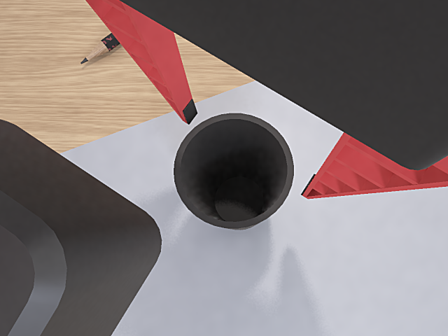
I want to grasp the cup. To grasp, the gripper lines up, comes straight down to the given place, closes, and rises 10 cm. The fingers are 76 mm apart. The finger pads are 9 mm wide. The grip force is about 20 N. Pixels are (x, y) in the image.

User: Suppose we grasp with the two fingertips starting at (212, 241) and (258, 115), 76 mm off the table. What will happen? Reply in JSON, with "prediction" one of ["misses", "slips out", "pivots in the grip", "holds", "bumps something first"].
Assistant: {"prediction": "holds"}
